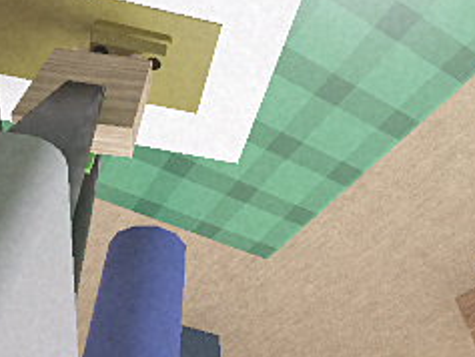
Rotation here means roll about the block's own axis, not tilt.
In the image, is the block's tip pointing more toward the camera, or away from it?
away
